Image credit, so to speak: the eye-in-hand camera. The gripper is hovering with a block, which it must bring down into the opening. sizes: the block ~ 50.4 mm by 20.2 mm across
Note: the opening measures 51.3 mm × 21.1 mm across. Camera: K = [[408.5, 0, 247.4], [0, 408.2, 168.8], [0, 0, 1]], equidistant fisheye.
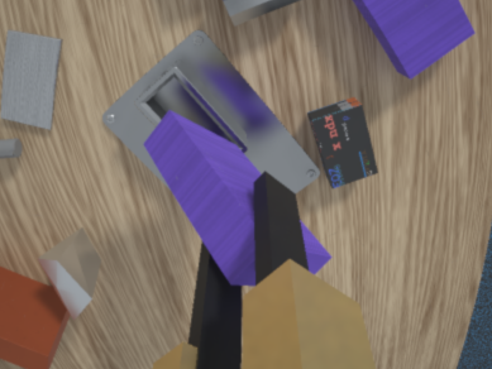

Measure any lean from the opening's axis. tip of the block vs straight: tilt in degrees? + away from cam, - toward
-11.6°
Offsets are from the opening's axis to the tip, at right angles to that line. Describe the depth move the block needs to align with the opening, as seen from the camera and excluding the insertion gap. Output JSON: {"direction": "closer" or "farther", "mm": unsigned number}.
{"direction": "closer", "mm": 2}
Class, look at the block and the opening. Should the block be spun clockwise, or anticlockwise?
clockwise
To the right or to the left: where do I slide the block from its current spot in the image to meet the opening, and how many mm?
To the left, 3 mm
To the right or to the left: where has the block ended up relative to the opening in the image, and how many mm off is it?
To the right, 3 mm
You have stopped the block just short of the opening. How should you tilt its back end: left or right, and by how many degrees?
Left, 33.1°
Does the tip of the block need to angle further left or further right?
Further right
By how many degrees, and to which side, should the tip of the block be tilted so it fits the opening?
33.1° to the right
